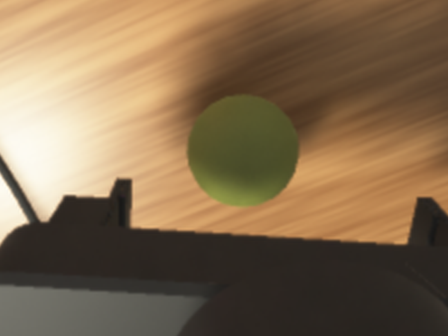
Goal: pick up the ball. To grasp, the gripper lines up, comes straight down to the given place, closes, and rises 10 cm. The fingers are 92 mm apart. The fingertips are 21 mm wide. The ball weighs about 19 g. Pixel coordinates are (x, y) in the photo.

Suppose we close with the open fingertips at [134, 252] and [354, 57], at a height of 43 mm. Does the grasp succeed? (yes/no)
no
